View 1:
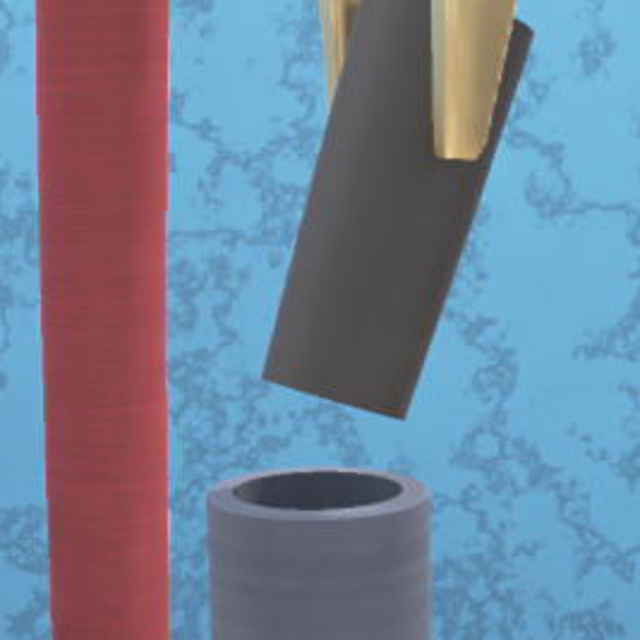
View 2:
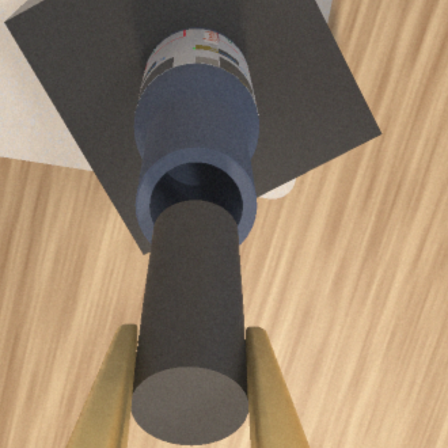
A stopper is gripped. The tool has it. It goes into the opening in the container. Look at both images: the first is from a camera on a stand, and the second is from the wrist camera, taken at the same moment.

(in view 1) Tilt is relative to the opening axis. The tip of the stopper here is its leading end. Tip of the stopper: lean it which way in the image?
Right
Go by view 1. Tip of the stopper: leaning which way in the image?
Left
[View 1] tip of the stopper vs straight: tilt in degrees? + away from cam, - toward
-9°
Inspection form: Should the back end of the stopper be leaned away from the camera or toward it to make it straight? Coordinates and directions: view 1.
The back end should be leaned 9° toward the camera.
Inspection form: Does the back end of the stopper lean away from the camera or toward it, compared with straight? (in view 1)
The back end leans 9° away from the camera.
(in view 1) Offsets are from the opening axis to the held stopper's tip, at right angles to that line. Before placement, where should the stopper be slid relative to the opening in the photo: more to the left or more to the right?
It should be slid more to the left.
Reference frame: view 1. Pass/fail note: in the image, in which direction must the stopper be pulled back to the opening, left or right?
Left
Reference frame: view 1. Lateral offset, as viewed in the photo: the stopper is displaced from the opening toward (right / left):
Right
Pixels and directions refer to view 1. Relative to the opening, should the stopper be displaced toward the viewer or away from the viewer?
Toward the viewer
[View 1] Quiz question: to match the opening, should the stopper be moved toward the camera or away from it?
Toward it
